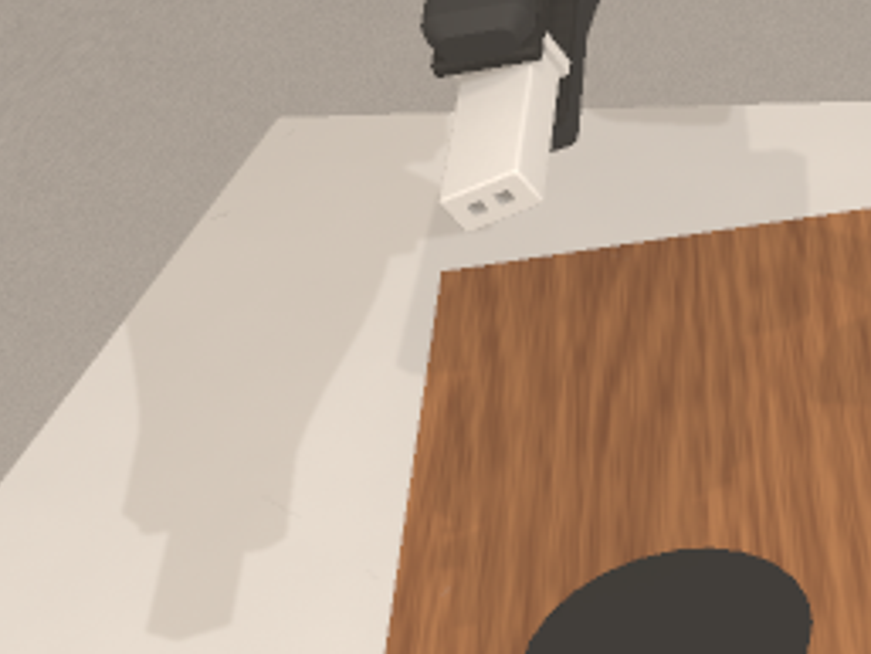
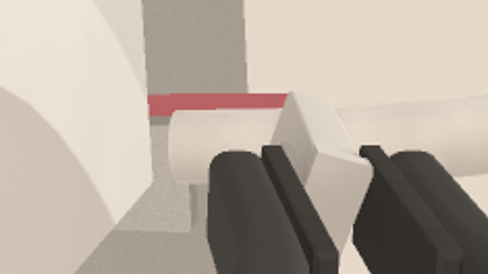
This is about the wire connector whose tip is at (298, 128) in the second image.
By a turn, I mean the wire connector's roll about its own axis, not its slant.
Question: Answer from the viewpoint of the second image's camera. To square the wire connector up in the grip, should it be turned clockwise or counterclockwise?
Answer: Counterclockwise
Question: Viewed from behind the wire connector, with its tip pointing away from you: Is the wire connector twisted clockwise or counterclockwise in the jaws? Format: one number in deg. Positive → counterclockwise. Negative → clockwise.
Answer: -15
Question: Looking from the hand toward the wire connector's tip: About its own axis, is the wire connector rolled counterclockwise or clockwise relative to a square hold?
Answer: Clockwise
